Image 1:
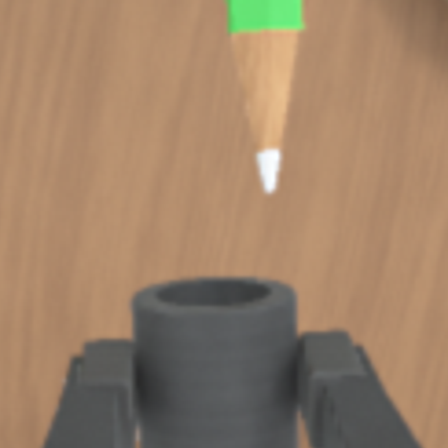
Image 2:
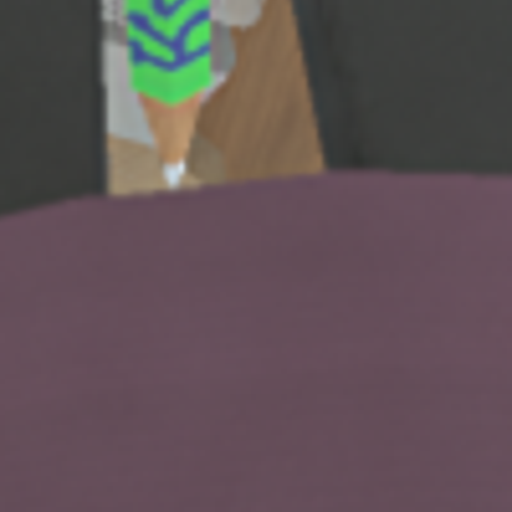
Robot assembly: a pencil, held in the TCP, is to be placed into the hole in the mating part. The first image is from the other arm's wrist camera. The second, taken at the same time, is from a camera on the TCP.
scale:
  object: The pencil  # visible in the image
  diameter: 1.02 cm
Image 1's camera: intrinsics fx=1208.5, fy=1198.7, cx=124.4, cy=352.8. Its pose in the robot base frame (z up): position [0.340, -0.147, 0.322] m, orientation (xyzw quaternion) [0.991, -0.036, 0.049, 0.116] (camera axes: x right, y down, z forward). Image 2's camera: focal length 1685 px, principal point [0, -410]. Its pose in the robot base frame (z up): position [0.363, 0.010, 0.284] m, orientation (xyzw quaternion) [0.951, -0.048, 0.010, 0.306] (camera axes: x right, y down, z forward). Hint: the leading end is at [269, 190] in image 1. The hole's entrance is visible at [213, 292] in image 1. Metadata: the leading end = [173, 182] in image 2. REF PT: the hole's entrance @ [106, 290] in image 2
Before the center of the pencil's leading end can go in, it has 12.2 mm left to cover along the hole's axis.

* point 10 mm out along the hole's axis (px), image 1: [210, 217]
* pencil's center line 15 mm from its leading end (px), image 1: [265, 75]
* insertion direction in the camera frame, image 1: [0.06, 0.96, 0.26]
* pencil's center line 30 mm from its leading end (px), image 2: [167, 11]
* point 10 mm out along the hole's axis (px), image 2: [102, 244]
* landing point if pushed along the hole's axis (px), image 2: [175, 239]
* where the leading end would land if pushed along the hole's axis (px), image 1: [271, 278]

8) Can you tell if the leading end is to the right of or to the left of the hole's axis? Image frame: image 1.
right

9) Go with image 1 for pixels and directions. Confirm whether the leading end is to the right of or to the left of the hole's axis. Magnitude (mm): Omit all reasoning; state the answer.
right, 7.8 mm

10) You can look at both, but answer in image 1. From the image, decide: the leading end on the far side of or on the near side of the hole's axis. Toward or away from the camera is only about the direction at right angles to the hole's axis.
far side

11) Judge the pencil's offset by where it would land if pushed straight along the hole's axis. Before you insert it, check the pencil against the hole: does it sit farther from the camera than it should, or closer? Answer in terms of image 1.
Farther

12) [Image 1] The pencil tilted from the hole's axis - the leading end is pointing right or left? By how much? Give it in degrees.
right, 0.2°

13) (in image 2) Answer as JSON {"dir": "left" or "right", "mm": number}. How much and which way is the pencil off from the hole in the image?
{"dir": "right", "mm": 8.7}

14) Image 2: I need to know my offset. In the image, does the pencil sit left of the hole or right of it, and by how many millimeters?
Right of it, 8.7 mm
